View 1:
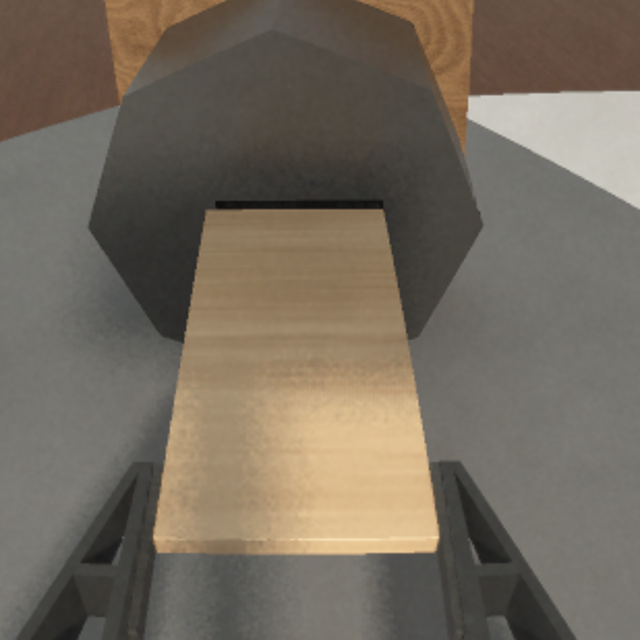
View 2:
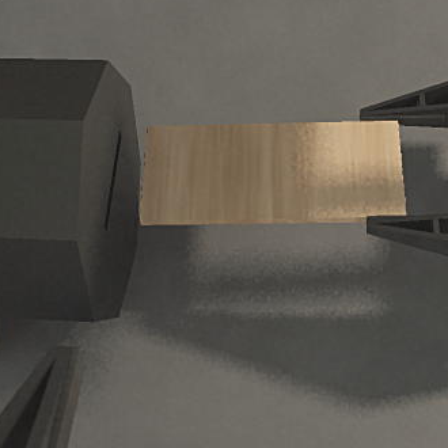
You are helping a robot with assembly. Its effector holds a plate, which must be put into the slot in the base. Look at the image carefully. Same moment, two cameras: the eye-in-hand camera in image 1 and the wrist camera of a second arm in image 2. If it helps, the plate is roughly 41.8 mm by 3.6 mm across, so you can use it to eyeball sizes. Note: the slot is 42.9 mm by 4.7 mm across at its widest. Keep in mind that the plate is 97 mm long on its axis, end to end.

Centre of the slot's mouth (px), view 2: (113,179)
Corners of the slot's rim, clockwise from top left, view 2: (119,129), (121,135), (106,231), (104,226)
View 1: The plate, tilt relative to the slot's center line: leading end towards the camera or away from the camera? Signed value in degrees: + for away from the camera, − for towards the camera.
0.5
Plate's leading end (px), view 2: (144,174)
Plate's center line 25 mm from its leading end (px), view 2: (209,173)
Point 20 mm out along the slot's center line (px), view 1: (295,250)
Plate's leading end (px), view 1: (294,215)
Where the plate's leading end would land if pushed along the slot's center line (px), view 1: (297,189)
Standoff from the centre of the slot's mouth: 13 mm
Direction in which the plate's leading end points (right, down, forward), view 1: [0.03, -0.63, 0.78]
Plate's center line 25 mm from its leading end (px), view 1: (295,273)
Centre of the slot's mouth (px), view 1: (299,208)
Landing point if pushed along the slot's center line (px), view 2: (110,173)
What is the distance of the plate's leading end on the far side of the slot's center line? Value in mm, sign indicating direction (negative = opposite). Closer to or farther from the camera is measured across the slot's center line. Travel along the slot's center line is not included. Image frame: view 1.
-5
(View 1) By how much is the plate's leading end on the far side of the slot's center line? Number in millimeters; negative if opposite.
-5
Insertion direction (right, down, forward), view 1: [0.09, -0.63, 0.77]
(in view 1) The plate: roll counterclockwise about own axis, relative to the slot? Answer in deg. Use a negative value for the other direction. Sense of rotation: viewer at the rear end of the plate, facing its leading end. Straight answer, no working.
-1.6
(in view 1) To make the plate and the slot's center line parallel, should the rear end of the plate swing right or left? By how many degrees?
3.1° left
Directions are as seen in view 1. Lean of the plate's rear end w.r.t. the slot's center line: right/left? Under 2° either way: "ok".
Right
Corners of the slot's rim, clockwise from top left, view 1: (215,201), (384,200), (383,216), (216,217)
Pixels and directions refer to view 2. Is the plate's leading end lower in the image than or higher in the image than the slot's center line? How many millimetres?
2 mm higher
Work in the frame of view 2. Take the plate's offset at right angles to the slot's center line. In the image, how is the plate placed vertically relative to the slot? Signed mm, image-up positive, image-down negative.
+2 mm
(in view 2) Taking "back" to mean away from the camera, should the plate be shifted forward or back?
back
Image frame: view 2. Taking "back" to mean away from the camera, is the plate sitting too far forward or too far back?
too far forward
